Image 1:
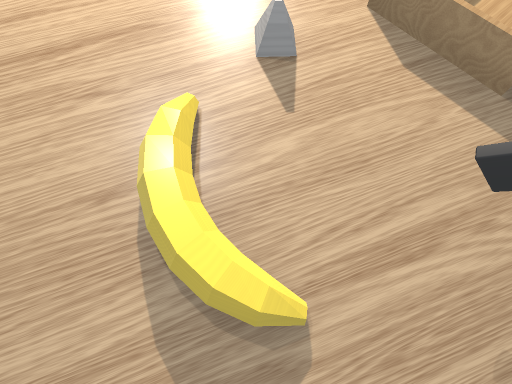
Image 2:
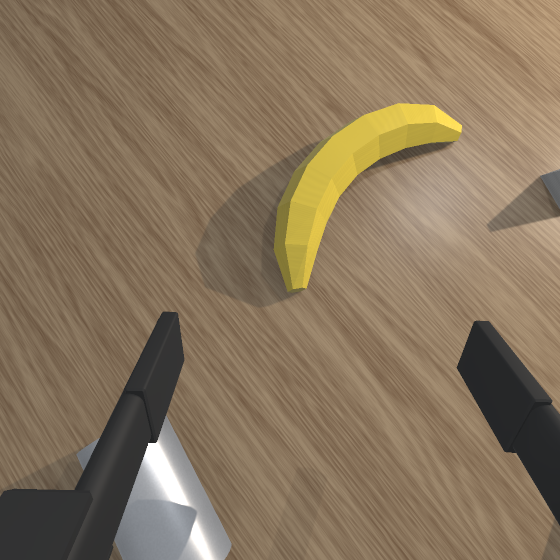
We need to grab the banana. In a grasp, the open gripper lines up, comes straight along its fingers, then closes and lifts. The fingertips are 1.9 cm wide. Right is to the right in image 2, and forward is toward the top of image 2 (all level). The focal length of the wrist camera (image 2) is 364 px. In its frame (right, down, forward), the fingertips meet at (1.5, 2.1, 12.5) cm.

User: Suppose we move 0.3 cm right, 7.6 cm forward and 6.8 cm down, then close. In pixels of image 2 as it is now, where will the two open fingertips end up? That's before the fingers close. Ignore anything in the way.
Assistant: (225, 215) and (393, 220)

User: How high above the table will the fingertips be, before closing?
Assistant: 1.3 cm

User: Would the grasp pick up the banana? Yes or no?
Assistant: Yes

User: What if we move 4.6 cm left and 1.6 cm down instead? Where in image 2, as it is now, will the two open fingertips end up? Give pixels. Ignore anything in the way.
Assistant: (71, 340) and (324, 347)

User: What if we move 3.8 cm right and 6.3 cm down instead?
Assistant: (287, 348) and (476, 354)

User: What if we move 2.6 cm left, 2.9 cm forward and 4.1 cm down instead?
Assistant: (152, 283) and (358, 289)

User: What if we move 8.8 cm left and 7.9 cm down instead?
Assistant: (56, 350) and (233, 355)

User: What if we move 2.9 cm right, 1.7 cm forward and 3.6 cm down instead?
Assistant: (268, 307) and (482, 313)

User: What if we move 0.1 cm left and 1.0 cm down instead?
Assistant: (185, 339) and (447, 347)

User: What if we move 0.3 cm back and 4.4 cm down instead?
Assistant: (205, 353) and (416, 359)
